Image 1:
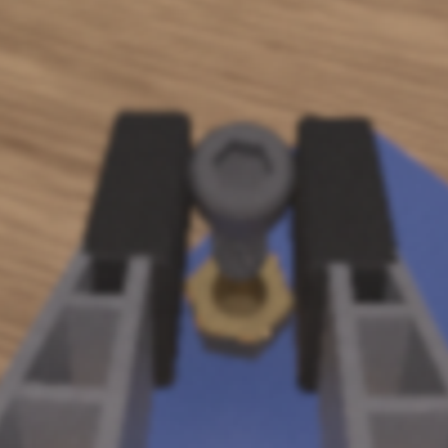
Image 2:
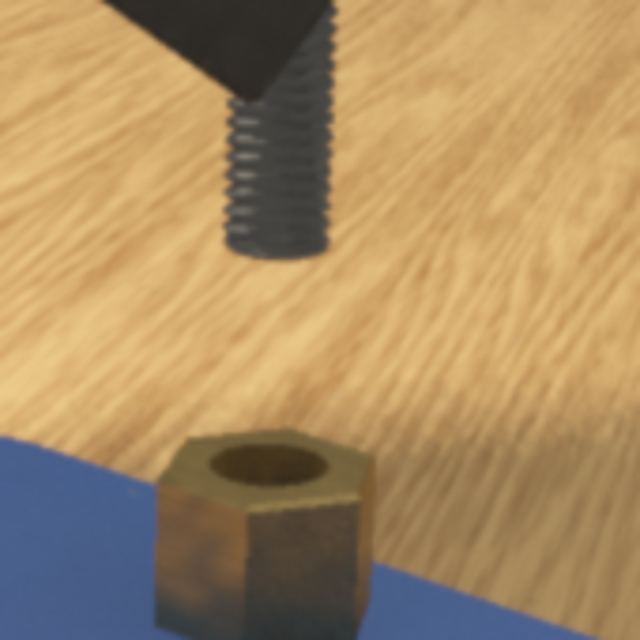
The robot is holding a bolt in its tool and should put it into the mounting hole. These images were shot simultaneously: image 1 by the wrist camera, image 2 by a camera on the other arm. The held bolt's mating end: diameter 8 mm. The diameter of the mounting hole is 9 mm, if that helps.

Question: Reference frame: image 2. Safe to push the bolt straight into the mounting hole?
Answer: Yes. It's lined up and straight, so guide it straight in.
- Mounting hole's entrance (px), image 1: (239, 291)
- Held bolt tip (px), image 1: (239, 254)
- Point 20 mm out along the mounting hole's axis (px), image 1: (240, 247)
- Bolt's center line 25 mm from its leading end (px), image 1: (242, 182)
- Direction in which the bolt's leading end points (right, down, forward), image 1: [-0.04, 0.57, 0.82]
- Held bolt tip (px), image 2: (276, 247)
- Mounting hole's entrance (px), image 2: (269, 464)
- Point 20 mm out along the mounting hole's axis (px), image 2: (277, 206)
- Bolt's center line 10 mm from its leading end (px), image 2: (280, 111)
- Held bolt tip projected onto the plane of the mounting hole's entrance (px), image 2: (269, 464)
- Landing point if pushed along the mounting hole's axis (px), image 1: (238, 291)
